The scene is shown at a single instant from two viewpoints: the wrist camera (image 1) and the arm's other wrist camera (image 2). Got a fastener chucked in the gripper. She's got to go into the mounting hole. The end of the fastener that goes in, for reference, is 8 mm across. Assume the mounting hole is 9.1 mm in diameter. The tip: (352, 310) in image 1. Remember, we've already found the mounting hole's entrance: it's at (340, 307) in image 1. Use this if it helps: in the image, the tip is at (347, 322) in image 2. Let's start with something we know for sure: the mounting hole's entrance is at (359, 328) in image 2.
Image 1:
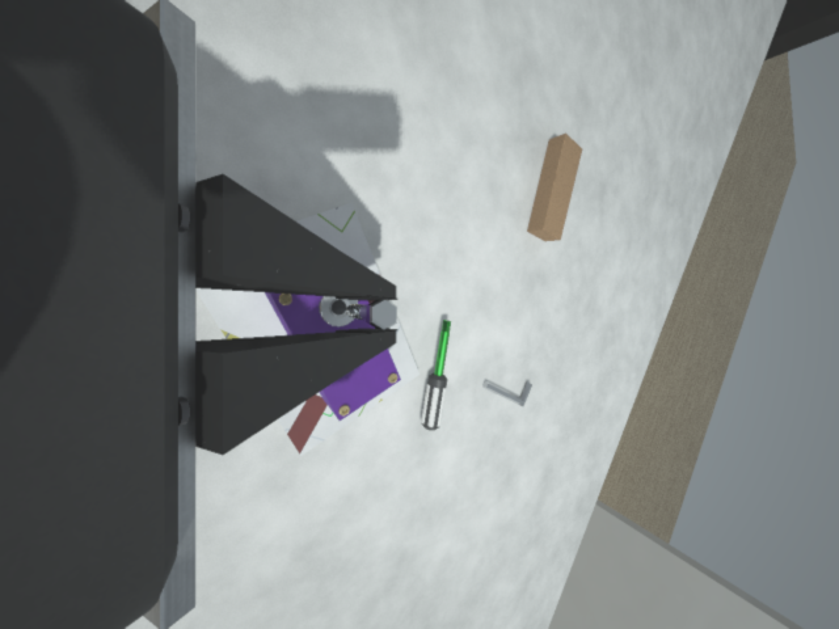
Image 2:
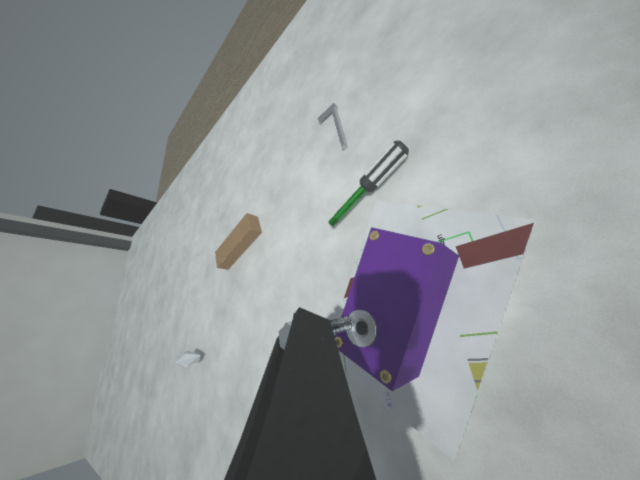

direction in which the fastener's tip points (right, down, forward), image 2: [0.68, 0.11, 0.73]
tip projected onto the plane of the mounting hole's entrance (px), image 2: (357, 322)
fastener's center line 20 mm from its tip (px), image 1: (363, 312)
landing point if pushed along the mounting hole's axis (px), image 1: (346, 308)
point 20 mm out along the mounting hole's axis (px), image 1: (351, 311)
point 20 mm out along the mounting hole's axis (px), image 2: (341, 329)

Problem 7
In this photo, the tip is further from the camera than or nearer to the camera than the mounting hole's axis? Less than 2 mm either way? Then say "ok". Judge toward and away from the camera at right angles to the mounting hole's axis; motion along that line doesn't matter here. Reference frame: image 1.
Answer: further

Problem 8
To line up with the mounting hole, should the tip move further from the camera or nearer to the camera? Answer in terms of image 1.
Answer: nearer
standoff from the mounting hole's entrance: 10.7 mm
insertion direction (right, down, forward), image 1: [-0.53, -0.13, 0.84]

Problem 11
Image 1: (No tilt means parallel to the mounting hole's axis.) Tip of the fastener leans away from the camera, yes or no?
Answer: Yes

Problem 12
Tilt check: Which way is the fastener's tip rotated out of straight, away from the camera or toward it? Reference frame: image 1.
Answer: The tip is rotated 5.7° away from the camera.

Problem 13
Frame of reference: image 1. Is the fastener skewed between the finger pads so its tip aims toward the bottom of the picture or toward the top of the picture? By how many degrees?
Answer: 2.5° up
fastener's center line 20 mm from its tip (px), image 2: (326, 328)

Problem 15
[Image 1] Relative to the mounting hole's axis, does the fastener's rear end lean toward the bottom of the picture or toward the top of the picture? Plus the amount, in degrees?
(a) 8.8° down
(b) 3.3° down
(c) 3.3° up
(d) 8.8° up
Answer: c

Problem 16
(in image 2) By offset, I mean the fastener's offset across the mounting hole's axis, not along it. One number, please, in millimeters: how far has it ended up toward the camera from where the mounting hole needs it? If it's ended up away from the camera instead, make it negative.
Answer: -1.7 mm

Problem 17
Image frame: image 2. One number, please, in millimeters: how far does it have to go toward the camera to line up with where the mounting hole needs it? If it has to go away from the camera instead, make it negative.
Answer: +1.7 mm
